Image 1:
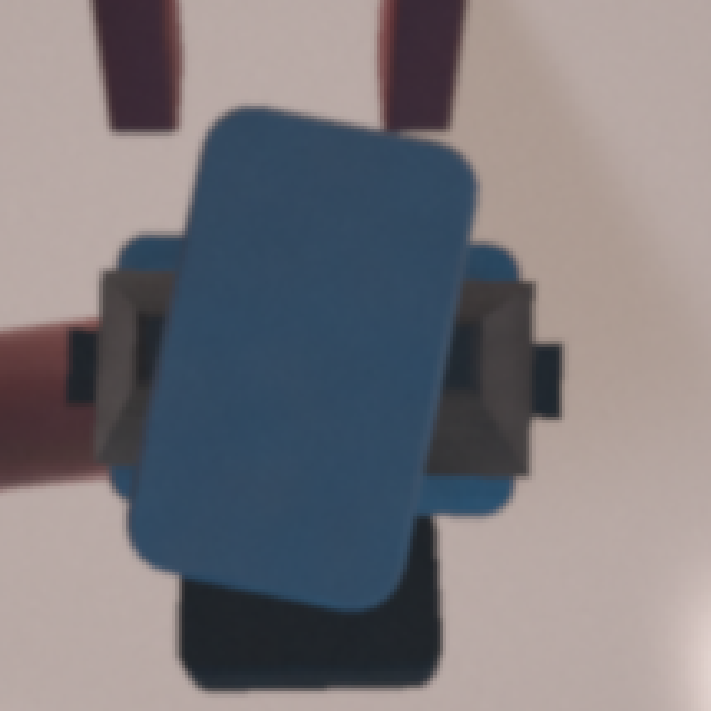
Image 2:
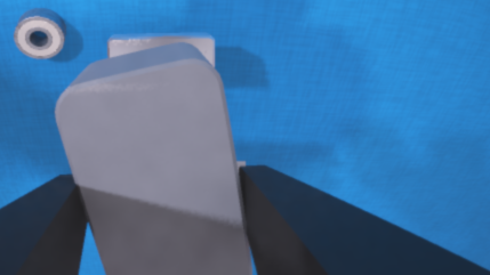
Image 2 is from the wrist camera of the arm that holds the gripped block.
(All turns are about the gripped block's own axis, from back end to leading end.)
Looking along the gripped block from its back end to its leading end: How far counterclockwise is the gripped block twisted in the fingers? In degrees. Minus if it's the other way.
+10
